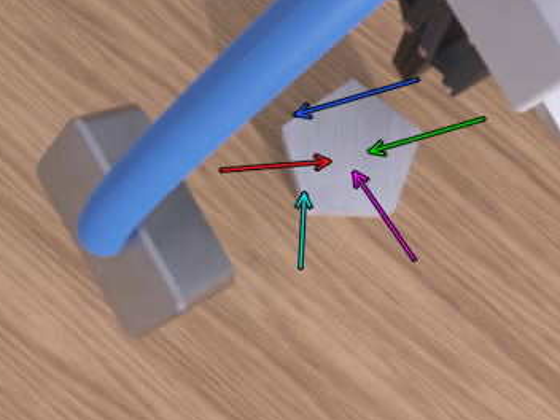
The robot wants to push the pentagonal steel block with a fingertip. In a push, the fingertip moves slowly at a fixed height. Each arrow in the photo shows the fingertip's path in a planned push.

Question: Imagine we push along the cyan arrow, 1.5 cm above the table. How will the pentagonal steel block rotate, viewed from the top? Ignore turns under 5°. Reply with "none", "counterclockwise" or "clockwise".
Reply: clockwise
